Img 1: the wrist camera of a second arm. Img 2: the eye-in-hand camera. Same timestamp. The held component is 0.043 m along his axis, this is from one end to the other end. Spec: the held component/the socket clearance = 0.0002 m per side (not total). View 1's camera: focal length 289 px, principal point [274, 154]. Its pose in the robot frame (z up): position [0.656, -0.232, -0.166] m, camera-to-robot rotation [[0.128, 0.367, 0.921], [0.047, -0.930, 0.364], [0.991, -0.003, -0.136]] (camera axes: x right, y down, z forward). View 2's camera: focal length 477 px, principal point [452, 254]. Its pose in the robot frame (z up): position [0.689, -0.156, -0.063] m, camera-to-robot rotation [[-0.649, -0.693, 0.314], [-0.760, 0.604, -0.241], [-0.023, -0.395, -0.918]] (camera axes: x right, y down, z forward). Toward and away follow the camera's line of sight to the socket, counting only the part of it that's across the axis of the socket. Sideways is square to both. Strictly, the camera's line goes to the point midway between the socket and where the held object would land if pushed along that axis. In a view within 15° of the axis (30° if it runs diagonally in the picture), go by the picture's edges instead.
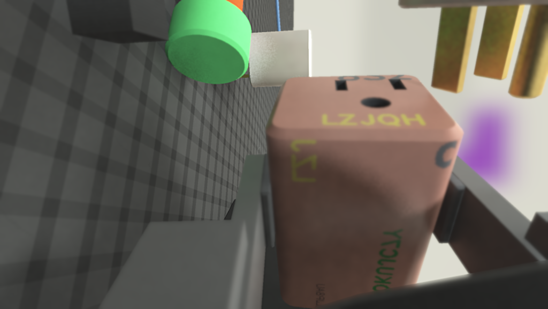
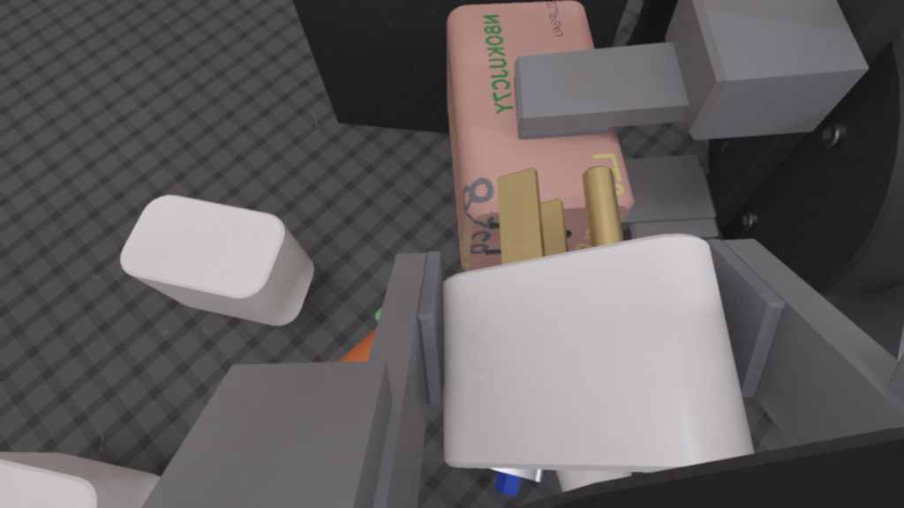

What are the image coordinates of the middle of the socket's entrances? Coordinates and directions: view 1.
[371, 92]
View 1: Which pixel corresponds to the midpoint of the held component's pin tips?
[491, 88]
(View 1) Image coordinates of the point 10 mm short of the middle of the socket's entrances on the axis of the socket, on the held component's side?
[377, 44]
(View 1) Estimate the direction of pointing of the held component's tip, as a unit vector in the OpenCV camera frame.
[0.13, 0.87, 0.47]
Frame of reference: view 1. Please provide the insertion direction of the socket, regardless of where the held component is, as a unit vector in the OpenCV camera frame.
[0.07, 0.85, 0.53]
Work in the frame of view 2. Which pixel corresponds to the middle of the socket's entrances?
[529, 237]
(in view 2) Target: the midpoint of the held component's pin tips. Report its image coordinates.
[560, 181]
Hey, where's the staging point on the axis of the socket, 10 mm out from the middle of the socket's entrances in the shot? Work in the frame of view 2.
[536, 282]
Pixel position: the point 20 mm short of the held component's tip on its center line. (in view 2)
[574, 299]
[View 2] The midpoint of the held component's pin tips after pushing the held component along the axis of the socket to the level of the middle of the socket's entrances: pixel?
[560, 176]
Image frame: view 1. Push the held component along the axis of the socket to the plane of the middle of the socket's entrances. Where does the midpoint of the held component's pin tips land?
[490, 93]
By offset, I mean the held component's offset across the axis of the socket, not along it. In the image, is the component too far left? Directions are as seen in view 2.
No
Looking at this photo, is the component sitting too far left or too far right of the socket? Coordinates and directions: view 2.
It's sitting too far right.
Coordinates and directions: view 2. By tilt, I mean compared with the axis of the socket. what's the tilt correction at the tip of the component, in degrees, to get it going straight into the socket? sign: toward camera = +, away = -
-3.1°
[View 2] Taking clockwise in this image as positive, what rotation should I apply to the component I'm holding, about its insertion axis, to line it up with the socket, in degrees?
+30.7°
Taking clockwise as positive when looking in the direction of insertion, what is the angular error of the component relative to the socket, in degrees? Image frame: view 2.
-30.7°
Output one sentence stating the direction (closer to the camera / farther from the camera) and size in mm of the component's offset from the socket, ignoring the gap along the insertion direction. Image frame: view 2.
The component is 21.9 mm closer to the camera.
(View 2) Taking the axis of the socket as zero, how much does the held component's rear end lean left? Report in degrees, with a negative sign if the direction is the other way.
+3.8
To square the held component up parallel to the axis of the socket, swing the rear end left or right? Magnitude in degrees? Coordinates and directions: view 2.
3.8° right
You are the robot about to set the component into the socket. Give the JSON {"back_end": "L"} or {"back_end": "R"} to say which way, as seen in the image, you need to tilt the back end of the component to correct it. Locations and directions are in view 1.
{"back_end": "R"}
